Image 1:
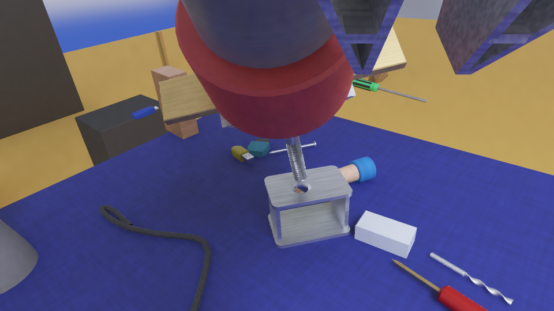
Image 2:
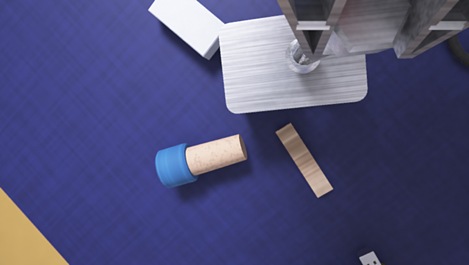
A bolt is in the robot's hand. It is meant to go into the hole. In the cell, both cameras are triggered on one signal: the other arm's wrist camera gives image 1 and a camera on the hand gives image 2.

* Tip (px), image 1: (300, 178)
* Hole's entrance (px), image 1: (300, 187)
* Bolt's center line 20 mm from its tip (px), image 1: (295, 154)
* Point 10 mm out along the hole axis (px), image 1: (300, 175)
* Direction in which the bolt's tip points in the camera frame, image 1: [0.21, 0.83, 0.52]
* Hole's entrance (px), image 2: (303, 55)
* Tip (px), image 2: (304, 53)
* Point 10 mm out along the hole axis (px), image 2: (304, 51)
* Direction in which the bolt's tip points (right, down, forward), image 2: [0.00, -0.11, 0.99]
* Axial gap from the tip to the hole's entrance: 8.1 mm
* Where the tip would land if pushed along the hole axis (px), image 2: (302, 55)
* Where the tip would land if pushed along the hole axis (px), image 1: (301, 187)

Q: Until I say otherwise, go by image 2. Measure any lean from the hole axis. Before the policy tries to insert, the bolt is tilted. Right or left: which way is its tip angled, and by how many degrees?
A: Left, 8 degrees

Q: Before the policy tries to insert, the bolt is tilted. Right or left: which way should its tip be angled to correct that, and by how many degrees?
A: Right, 8 degrees

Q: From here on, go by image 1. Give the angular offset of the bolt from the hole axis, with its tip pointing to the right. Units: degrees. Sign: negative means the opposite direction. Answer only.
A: 8
